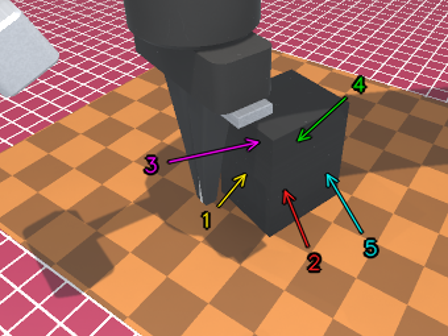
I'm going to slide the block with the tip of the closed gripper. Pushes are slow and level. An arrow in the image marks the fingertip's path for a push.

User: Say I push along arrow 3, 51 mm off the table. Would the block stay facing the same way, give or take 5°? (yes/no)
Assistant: yes
